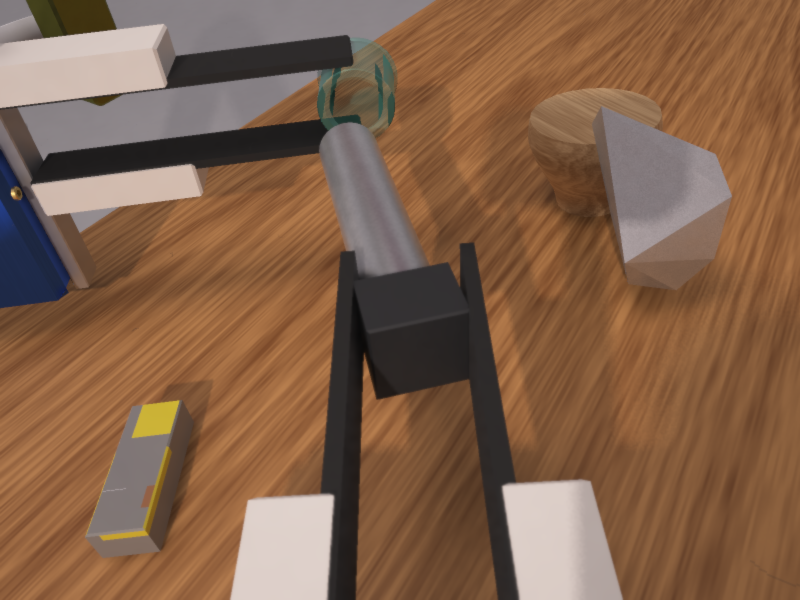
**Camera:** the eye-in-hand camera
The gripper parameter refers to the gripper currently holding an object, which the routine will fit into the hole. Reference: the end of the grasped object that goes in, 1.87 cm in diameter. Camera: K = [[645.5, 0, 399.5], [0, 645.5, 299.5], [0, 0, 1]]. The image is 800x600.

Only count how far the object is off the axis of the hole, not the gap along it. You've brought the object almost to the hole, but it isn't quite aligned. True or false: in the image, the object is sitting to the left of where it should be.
True
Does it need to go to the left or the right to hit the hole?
right
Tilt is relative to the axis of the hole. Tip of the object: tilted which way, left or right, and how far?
11° to the left
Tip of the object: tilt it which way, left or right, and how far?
11° to the right
